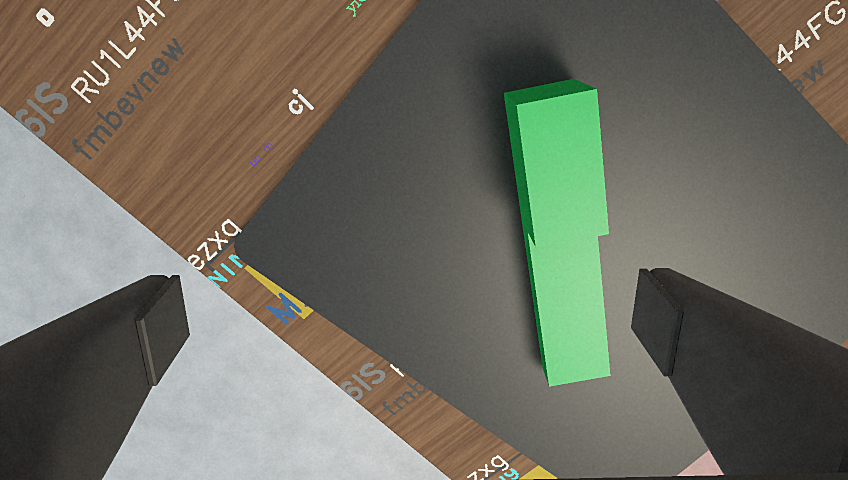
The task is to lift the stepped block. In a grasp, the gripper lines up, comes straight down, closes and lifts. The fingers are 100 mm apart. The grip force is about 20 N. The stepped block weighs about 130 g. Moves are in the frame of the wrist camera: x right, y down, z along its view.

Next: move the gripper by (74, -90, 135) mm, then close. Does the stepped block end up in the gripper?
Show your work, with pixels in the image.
Open fingertips: (470, 72) and (690, 71)
Their height above the table: 20 mm
Way in: clear.
The fingers overlap it by 17 mm from their tips.
They only catch its edge, so the first finger pushes it aside.
Answer: No.
